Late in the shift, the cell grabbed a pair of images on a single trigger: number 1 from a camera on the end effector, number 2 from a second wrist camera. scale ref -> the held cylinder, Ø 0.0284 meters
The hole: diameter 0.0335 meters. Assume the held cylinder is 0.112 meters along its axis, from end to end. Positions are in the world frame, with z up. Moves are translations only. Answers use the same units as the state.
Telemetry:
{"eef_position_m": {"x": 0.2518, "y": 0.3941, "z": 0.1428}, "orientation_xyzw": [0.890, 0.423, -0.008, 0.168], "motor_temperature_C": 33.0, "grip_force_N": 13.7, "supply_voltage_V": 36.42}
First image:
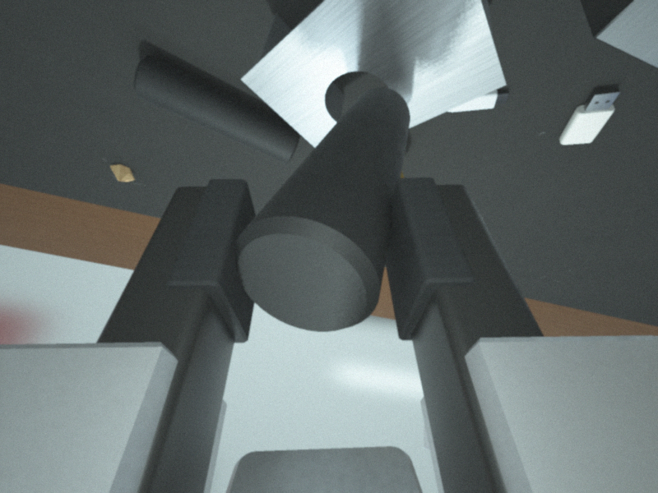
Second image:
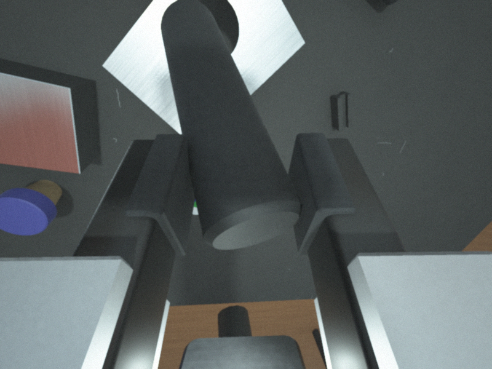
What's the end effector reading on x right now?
0.2518
